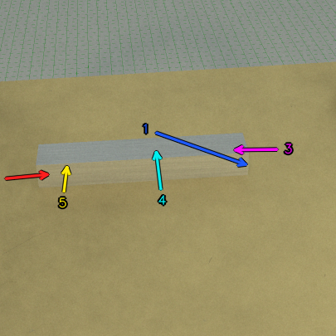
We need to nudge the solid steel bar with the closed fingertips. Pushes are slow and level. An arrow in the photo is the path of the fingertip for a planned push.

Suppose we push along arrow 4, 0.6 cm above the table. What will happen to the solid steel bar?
It slides, and turns counterclockwise by about 30° (seen from above).
